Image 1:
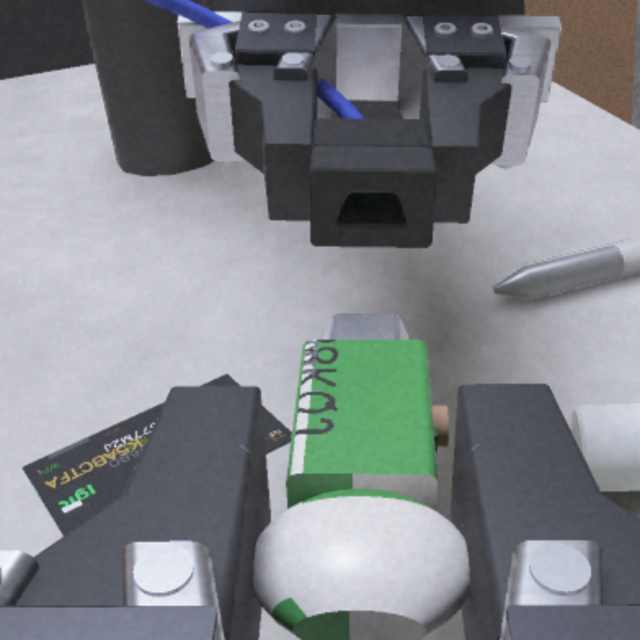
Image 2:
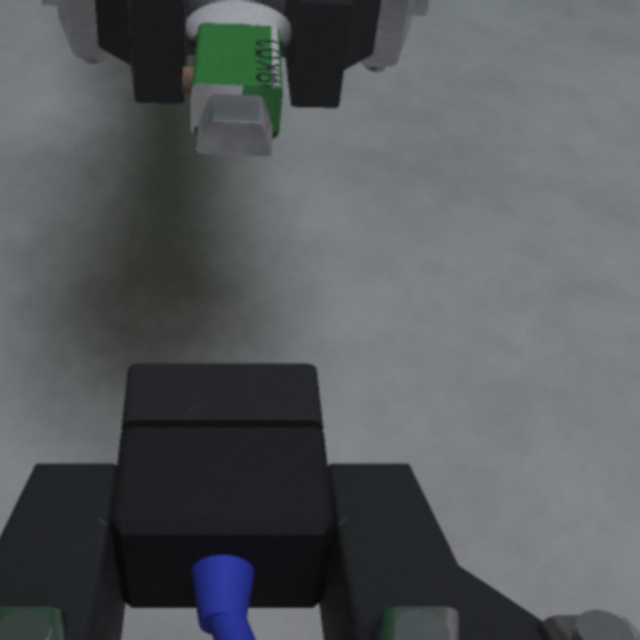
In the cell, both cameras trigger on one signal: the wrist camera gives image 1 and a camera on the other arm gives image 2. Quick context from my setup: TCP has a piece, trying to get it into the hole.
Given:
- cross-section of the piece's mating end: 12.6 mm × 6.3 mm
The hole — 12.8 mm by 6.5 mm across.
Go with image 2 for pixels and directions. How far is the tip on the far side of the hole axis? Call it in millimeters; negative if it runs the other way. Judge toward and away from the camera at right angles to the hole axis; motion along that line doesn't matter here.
-9.4
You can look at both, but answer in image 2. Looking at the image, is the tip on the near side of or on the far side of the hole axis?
Near side
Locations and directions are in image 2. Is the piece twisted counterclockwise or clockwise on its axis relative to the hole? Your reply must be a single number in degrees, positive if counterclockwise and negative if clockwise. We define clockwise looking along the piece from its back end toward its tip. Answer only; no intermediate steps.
2.2
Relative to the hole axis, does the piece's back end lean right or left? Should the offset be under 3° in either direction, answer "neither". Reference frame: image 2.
neither
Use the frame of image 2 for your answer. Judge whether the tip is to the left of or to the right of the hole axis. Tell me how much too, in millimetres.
Right, 2.2 mm
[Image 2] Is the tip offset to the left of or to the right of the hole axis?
Right
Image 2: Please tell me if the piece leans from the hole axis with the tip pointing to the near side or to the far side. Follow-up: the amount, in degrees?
Far side, 1.5°
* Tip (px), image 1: (365, 332)
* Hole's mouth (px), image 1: (372, 209)
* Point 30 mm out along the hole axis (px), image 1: (375, 302)
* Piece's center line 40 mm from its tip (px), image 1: (360, 574)
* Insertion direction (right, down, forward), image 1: [0.01, -0.52, 0.85]
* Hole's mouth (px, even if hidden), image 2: (222, 408)
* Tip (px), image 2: (235, 138)
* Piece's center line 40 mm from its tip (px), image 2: (238, 29)
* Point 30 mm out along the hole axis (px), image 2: (222, 263)
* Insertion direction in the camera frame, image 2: [0.00, 0.69, -0.72]
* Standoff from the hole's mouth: 50.7 mm
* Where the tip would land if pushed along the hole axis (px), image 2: (239, 353)
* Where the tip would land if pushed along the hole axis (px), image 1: (362, 163)
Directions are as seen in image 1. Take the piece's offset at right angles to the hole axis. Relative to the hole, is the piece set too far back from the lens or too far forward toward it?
Too far forward toward the lens, 9.5 mm.
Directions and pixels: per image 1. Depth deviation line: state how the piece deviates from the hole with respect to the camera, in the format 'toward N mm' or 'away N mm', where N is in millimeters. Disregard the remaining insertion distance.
toward 9.5 mm
